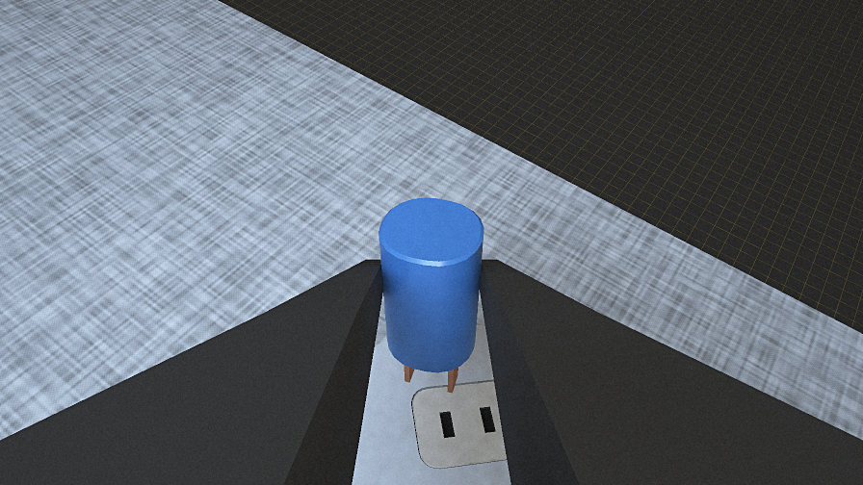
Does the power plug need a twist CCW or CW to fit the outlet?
It needs a 26° twist CCW.
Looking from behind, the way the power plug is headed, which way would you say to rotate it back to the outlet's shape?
Counterclockwise.
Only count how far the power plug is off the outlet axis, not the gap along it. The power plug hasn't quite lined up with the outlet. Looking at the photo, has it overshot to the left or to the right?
It has overshot to the left.
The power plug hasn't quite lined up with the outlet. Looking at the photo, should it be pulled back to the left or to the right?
It should be pulled back to the right.
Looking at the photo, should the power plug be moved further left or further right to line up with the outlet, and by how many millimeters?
Further right, 13.4 mm
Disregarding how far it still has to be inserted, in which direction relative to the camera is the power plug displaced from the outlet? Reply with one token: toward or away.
away
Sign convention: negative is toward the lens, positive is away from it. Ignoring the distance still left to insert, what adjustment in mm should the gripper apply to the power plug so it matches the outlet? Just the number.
-2.1
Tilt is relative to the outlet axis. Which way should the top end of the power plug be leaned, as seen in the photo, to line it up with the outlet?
Right
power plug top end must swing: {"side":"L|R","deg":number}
{"side":"R","deg":6}
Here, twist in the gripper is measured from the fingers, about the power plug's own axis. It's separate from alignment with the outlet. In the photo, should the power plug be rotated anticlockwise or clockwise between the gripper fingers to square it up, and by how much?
It should be rotated 16° anticlockwise between the fingers.
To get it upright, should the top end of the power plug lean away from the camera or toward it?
toward
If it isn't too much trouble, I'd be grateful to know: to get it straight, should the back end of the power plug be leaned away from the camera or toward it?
Toward
